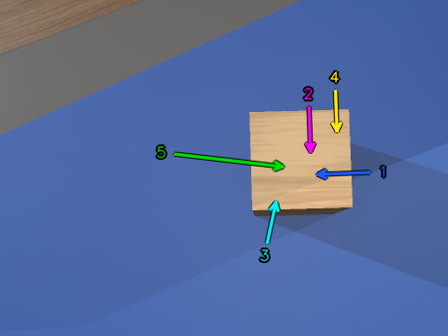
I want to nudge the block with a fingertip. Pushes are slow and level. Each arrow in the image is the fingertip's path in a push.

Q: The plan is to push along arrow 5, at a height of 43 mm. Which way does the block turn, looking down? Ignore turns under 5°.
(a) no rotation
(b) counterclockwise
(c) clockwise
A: a
